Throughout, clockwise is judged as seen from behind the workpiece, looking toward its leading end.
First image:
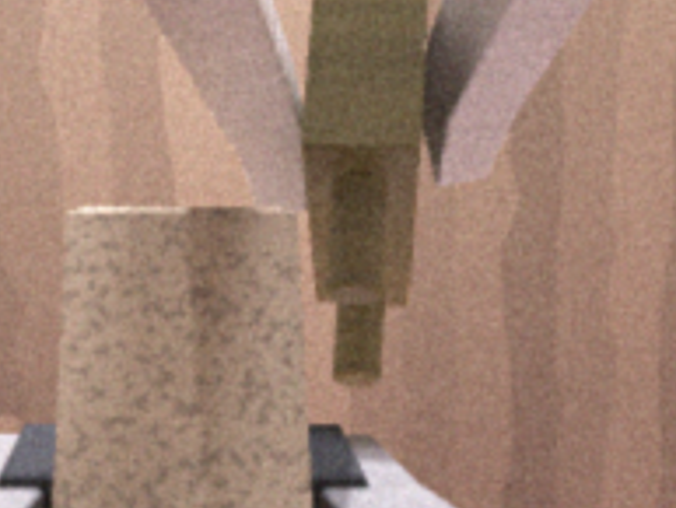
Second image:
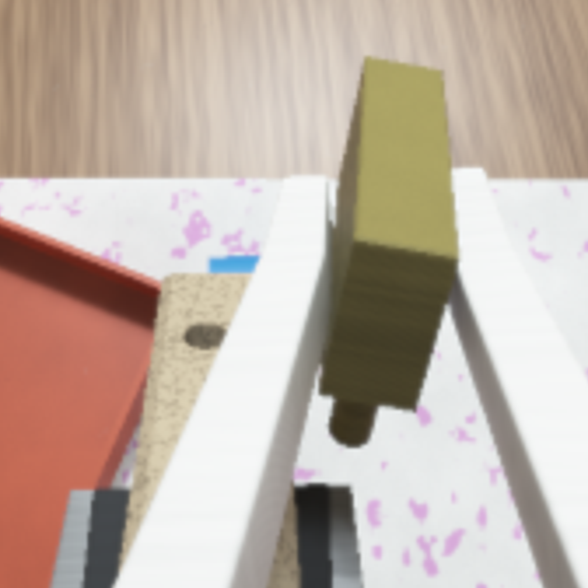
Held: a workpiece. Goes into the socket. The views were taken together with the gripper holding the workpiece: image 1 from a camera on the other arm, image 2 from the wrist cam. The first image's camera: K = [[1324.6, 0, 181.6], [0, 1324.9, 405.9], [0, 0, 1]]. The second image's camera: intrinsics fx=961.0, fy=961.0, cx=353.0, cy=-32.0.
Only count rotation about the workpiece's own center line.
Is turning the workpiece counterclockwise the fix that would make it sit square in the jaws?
Yes
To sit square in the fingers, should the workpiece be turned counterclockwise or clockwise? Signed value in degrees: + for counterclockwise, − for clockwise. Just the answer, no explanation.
+2
